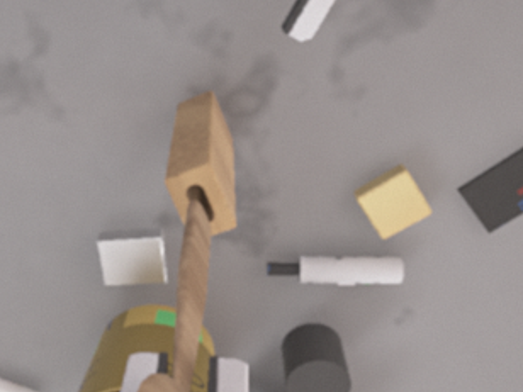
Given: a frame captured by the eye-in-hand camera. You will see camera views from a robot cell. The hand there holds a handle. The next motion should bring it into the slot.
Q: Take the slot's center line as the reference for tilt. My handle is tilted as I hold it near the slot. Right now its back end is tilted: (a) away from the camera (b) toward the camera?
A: b

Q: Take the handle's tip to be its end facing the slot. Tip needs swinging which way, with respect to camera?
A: Toward the camera.

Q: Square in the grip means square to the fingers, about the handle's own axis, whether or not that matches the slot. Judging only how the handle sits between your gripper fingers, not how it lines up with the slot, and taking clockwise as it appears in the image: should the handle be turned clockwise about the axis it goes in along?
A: Yes

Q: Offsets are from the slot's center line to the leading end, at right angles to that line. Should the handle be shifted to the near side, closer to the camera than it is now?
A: Yes

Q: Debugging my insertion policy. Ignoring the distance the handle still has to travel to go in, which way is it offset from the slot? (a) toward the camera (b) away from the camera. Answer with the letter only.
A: b

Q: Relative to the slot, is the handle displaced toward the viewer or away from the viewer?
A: Away from the viewer
